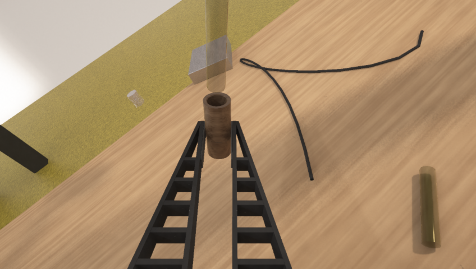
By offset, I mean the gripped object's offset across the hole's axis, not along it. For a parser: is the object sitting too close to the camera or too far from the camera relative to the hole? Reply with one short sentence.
It is too close to the camera.
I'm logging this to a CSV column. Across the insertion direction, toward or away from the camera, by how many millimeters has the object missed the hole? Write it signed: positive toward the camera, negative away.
7.0
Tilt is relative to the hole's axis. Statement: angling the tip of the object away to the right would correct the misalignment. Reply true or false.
true
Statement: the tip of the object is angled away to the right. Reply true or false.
false
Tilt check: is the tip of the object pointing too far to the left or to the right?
left
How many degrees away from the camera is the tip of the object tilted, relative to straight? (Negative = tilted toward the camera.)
3°
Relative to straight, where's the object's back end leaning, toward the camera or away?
It's leaning toward the camera.
